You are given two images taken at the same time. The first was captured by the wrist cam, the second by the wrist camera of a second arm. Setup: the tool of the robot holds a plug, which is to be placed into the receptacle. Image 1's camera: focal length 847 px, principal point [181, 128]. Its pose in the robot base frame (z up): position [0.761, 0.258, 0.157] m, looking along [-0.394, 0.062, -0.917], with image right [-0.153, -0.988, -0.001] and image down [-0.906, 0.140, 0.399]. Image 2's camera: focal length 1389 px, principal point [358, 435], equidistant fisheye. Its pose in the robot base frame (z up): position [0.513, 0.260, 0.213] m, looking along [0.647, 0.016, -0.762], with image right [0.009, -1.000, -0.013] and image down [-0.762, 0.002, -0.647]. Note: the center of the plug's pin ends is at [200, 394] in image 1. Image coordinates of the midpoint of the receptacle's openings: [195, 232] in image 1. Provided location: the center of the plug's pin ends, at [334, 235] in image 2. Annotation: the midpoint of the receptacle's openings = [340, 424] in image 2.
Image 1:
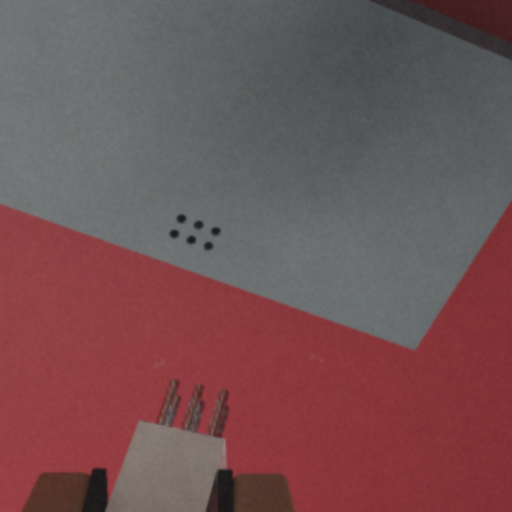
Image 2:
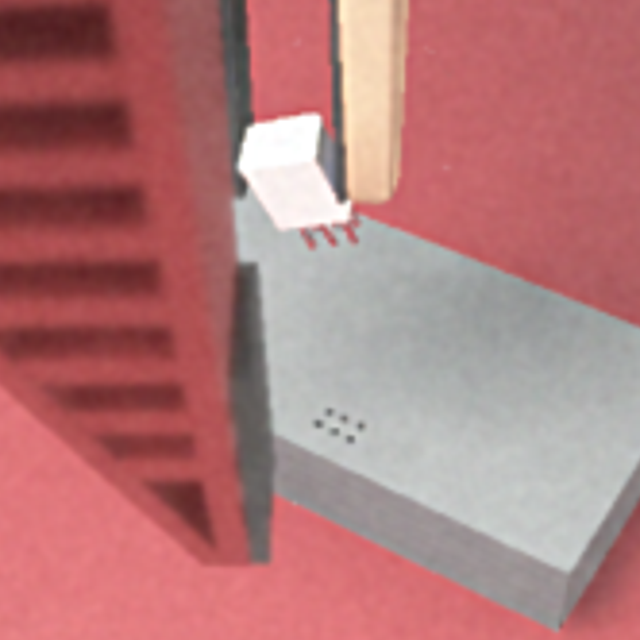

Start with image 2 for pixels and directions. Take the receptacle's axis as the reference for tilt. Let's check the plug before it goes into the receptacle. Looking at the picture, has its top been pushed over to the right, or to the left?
Left

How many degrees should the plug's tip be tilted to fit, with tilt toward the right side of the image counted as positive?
-19°

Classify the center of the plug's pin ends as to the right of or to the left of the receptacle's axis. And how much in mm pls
0 mm

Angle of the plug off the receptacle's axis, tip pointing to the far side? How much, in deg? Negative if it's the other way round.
11

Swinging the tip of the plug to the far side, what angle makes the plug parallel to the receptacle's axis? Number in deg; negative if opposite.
-11

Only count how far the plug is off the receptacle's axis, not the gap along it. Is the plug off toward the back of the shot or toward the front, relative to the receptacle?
Toward the back

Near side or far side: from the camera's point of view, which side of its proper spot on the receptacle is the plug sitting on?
Far side

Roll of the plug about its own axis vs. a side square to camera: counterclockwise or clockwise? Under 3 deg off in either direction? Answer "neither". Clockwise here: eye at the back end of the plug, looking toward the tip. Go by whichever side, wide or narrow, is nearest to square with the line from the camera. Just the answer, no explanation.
clockwise

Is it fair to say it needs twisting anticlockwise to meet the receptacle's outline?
No
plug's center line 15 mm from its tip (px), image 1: [168, 494]
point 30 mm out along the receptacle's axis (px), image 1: [197, 331]
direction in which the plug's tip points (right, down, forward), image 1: [0.28, -0.59, 0.76]
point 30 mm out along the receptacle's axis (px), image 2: [335, 308]
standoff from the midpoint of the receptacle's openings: 46 mm
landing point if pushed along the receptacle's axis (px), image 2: [341, 420]
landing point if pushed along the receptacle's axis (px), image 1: [195, 227]

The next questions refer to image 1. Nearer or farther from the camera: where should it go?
farther

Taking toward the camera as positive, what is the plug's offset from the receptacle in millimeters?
1 mm
